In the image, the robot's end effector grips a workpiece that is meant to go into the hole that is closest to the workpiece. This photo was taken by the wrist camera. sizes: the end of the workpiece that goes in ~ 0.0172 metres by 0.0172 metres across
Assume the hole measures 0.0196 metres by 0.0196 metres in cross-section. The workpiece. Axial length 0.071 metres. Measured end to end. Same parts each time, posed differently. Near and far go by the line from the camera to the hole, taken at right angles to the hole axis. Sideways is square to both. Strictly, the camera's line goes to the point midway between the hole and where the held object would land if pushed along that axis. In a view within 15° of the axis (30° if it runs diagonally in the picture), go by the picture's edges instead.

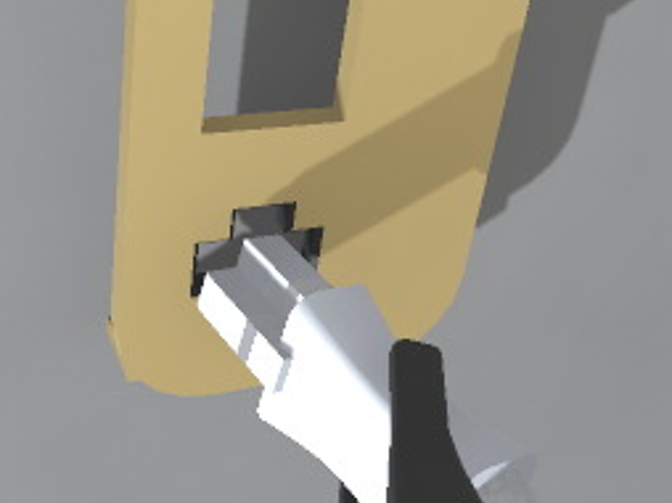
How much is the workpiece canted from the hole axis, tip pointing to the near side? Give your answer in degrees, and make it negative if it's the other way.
8

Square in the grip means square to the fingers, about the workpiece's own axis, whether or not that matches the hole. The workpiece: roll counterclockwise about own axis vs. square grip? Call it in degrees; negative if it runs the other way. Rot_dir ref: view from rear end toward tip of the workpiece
0

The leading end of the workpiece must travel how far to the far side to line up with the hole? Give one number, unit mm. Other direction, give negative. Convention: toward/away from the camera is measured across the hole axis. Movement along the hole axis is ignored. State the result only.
2.2

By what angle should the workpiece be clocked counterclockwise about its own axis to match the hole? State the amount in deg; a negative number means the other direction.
9

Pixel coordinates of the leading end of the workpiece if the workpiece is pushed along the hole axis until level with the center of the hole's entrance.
[236, 262]

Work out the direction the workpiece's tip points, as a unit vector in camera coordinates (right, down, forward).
[-0.61, -0.53, 0.59]

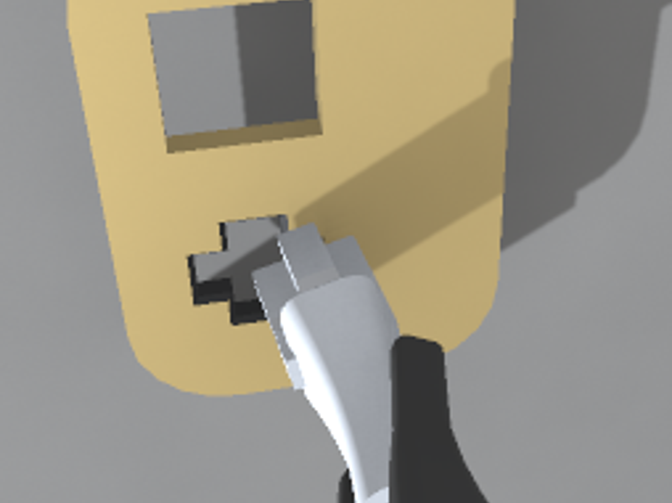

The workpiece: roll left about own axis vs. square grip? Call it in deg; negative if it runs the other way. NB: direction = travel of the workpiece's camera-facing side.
30

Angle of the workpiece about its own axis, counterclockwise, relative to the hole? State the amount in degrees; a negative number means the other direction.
10

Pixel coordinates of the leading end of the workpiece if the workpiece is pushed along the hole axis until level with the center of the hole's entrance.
[305, 261]

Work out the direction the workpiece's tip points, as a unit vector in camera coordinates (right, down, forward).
[-0.34, -0.55, 0.76]

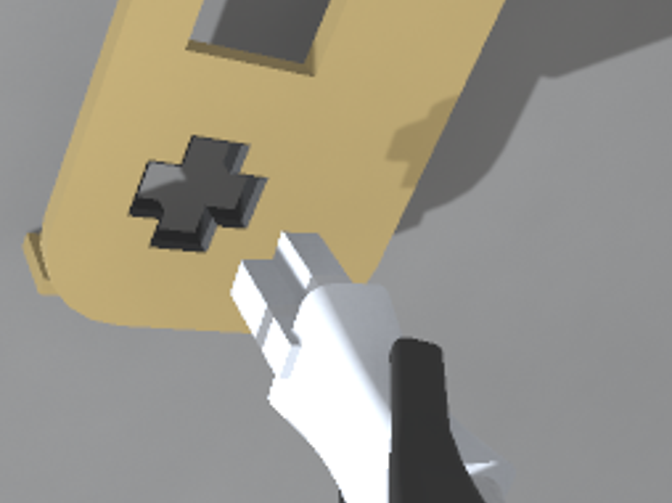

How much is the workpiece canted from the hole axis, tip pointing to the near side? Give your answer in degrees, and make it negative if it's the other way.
0

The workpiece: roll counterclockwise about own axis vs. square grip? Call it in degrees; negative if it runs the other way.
-1

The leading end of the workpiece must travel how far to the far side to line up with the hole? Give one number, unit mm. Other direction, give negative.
-9.0

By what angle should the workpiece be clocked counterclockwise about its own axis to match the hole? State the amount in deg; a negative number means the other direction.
-5

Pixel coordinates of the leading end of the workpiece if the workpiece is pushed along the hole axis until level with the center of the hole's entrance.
[247, 216]

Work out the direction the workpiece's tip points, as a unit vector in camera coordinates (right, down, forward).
[-0.44, -0.53, 0.72]

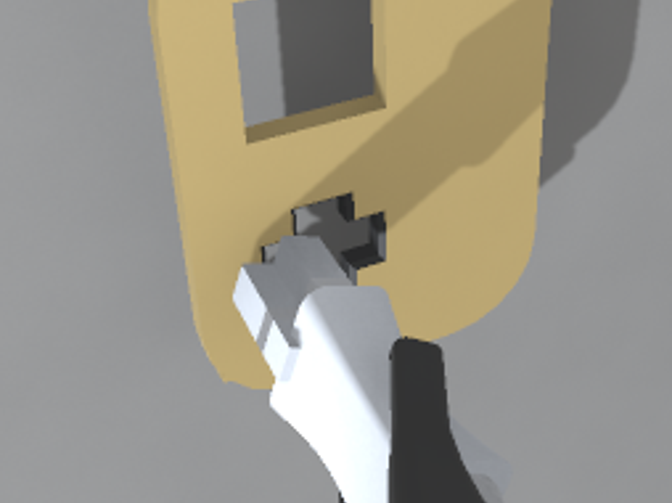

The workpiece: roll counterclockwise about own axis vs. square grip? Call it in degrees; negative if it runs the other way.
0

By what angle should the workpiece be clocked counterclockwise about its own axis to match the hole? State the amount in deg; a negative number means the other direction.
20

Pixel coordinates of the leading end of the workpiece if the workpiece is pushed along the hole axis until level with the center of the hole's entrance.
[280, 271]

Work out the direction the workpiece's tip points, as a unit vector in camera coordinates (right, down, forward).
[-0.43, -0.52, 0.74]

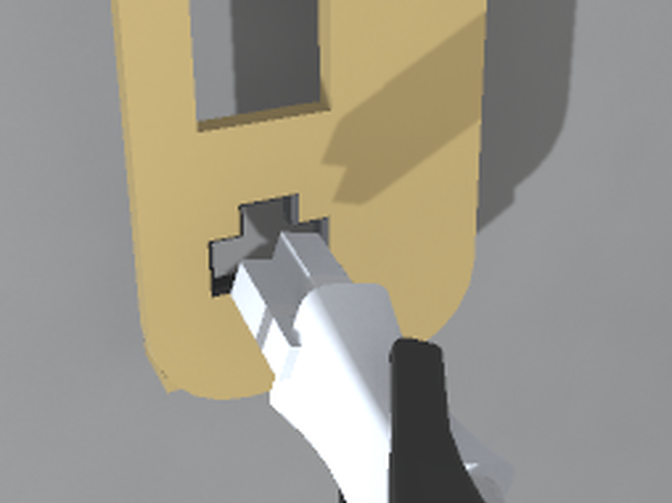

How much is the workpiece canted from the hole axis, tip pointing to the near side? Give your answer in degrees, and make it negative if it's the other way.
8

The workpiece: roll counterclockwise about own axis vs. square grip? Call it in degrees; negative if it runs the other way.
0

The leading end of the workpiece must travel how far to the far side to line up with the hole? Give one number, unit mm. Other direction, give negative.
4.0

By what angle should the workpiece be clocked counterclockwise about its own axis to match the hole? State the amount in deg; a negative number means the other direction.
14

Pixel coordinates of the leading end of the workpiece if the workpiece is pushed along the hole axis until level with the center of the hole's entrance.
[256, 242]

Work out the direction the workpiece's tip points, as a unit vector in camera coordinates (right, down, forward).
[-0.44, -0.53, 0.72]

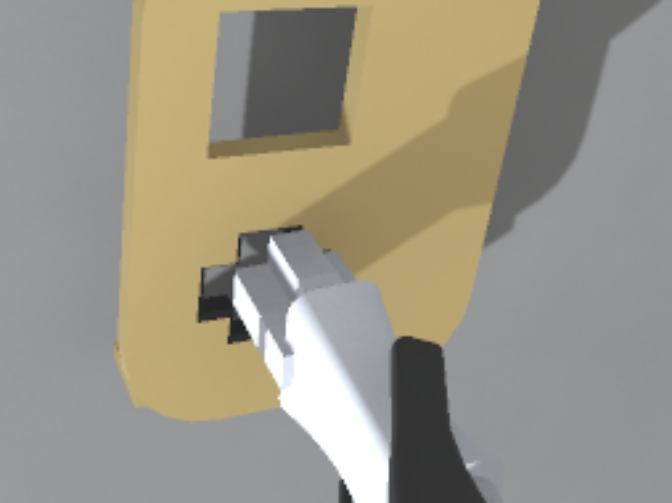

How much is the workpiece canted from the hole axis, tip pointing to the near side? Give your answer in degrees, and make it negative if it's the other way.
1

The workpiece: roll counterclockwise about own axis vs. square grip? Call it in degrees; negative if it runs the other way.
12

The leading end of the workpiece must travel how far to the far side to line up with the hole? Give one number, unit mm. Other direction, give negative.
0.0

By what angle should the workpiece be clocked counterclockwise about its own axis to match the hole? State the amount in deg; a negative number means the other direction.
-3

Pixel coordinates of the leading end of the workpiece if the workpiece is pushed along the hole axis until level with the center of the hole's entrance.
[283, 273]

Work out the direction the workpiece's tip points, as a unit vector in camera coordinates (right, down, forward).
[-0.44, -0.53, 0.72]

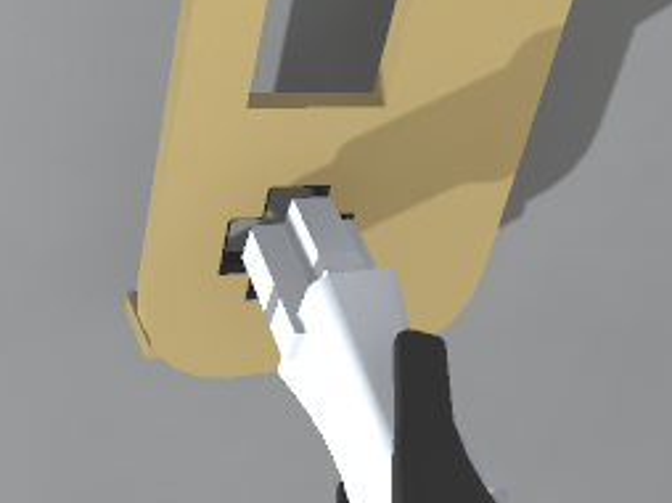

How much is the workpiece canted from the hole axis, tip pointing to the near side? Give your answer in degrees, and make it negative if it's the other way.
9

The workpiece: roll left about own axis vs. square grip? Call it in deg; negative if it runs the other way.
6

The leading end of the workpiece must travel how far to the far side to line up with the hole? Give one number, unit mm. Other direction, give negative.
3.6

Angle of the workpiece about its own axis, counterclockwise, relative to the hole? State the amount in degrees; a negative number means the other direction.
1

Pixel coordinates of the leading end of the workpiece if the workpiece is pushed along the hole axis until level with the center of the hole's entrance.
[288, 222]

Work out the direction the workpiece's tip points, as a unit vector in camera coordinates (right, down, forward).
[-0.38, -0.69, 0.62]
